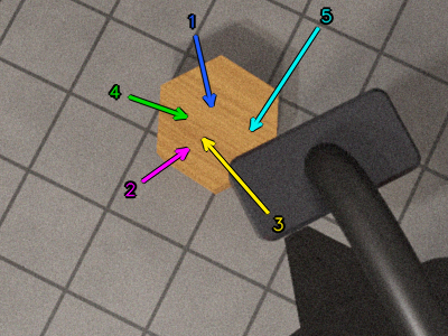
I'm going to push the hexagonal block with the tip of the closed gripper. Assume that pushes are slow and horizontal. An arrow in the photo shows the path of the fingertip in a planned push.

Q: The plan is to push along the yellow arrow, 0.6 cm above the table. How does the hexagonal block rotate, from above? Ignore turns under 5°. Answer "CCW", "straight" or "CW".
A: CW
